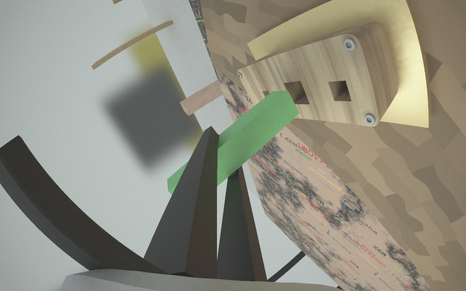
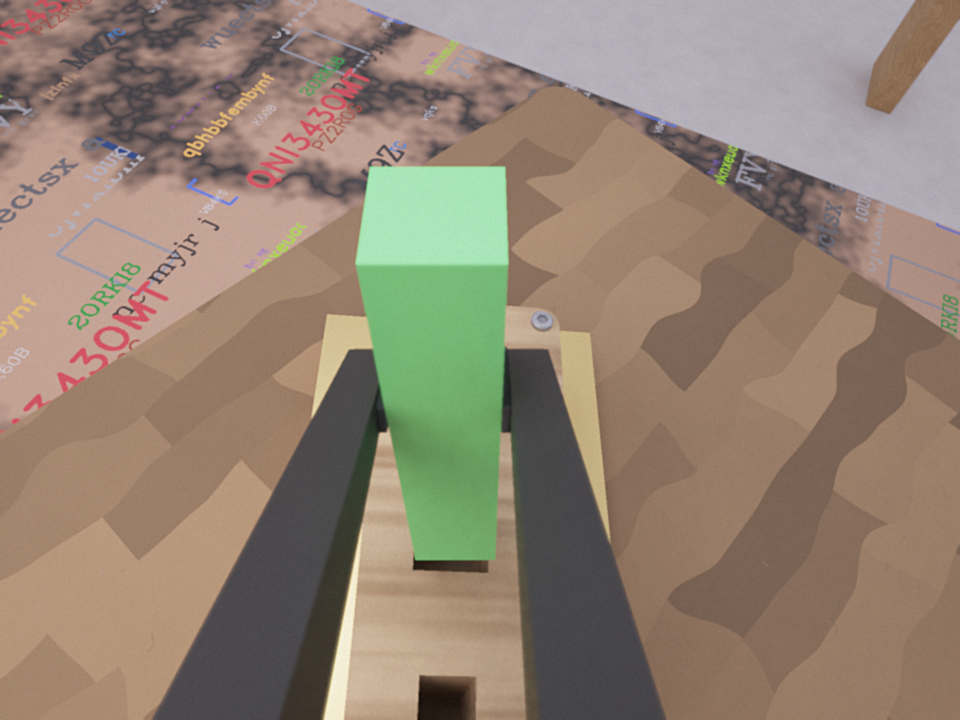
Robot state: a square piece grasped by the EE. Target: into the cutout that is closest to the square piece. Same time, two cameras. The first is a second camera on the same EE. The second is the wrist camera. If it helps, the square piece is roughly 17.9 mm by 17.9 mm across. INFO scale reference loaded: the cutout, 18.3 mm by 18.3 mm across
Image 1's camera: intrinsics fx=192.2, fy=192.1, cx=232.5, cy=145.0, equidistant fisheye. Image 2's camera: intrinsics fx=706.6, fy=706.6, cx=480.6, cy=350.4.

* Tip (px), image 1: [285, 101]
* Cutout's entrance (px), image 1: [296, 93]
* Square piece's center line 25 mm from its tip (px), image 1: [260, 123]
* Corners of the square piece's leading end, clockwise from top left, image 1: [272, 91], [287, 90], [299, 112], [284, 111]
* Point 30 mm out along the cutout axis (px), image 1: [267, 113]
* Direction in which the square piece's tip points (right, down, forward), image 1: [0.75, -0.64, 0.14]
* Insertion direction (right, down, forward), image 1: [0.79, -0.57, 0.25]
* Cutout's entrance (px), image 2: [451, 534]
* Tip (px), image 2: [456, 522]
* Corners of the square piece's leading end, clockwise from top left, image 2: [419, 487], [494, 487], [495, 560], [415, 560]
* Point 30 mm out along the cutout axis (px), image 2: [463, 488]
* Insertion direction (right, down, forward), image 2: [-0.12, 0.54, 0.83]
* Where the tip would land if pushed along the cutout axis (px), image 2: [451, 540]
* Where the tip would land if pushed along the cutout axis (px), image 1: [298, 93]

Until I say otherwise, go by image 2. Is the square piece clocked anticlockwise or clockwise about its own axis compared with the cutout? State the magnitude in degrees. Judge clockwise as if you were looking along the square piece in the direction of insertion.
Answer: 0°

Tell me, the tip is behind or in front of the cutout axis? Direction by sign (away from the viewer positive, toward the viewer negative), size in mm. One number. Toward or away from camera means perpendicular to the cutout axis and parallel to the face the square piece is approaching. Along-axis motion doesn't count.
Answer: -2

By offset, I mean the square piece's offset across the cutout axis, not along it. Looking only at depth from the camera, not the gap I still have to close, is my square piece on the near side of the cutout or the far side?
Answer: It's on the near side.

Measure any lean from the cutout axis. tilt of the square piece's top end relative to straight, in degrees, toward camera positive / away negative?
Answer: -2°

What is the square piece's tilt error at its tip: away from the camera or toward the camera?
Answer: The tip is off by 2° toward the camera.

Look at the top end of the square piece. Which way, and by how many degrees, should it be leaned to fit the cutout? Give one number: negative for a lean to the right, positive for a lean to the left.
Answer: -7°

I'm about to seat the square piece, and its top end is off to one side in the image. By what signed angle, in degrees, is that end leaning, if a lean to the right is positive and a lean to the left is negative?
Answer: -7°

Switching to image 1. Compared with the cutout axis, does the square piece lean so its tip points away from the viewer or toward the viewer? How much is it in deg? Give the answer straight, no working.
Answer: 6° toward
